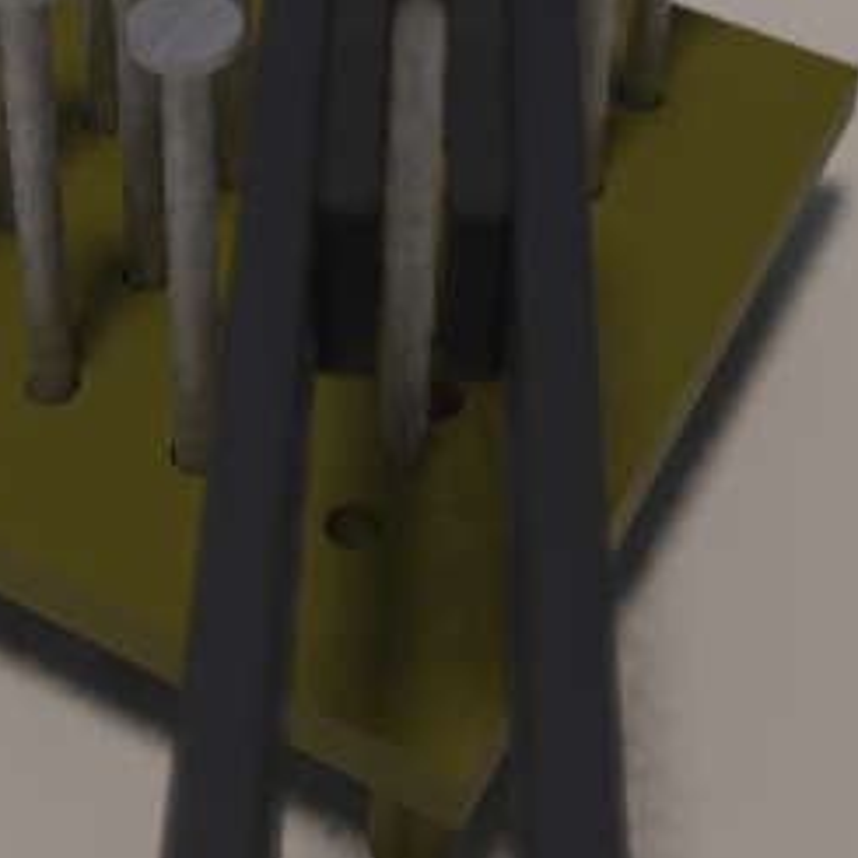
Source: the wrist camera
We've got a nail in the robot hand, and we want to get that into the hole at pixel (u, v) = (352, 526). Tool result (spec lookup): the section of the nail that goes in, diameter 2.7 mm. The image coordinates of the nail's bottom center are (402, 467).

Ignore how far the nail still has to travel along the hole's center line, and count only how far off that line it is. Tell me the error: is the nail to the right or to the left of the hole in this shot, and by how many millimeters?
To the right, 2.7 millimeters
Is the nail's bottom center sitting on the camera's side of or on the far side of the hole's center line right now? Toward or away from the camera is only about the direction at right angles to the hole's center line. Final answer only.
far side
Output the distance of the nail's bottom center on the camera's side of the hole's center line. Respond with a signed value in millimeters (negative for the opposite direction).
-3.1
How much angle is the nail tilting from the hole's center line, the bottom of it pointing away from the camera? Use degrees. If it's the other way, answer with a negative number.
0
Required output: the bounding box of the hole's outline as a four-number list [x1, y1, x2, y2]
[324, 502, 381, 550]
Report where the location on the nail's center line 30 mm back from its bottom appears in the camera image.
(417, 70)
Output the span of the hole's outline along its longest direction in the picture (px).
57 px
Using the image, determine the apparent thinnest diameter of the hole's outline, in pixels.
48 px
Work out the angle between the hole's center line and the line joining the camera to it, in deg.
38°
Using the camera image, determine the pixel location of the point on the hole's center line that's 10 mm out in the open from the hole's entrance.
(355, 404)
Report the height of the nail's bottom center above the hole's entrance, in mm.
1.3 mm
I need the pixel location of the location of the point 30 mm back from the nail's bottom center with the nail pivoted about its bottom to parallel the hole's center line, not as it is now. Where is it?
(417, 68)
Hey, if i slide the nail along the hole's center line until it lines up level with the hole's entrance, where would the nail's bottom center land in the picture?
(401, 483)
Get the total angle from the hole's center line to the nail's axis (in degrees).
0°
